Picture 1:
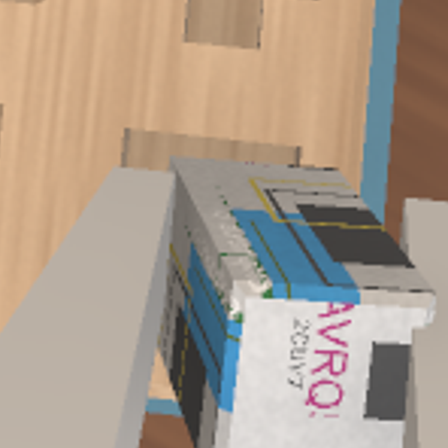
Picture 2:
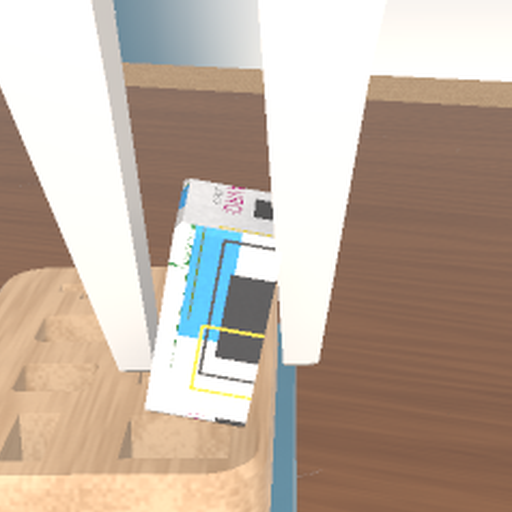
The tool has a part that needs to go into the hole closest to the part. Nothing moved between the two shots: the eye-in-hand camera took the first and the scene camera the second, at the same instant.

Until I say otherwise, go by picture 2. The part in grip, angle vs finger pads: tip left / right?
Left

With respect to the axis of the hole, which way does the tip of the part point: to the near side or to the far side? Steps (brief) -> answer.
If it were straight, the part would be seen about 68° from end-on
It's seen about 55° from end-on
Its back end leans 68 - 55 = 13° to the near side, so its tip points to the far side
Answer: Far side

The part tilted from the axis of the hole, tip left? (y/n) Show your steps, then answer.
Tip at [198, 393]
30 mm back along its center line: [228, 237]
If it were straight, that would be at [192, 217]
The difference has a component of 34.2 px right
At about 6.4 px/mm, that's 34.2 / 6.4 = 5.3 mm
Its back end leans asin(5.3 / 30) = 10° that way, so its tip points left
Answer: Yes

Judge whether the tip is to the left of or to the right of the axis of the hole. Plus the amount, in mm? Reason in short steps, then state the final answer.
Tip at [198, 393], hole at [177, 436]
Gap along the axis ≈ 7.9 mm
Pushed straight in, it lands at [199, 436]
Its miss has a component of 22.6 px right
Scale that way ≈ 5.96 px/mm
Offset = 22.6 / 5.96 = 3.8 mm
Answer: Right, 3.8 mm

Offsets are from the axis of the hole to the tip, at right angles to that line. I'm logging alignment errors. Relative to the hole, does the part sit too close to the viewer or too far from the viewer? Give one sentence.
It sits too close to the viewer.

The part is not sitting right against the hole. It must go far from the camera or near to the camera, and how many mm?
Far from the camera, by 0.7 mm.
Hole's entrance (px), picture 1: [204, 229]
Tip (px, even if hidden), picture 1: [242, 244]
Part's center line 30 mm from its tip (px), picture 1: [311, 369]
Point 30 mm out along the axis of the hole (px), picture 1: [199, 257]
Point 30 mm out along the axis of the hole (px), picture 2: [170, 265]
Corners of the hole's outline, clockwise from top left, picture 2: [130, 415], [233, 415], [227, 458], [117, 458]
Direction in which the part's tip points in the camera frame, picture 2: [-0.16, 0.82, 0.55]
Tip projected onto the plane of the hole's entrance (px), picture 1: [241, 237]

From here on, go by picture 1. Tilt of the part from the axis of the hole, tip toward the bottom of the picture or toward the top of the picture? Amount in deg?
Up, 14°

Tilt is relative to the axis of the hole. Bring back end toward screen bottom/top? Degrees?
Toward screen top, 14°
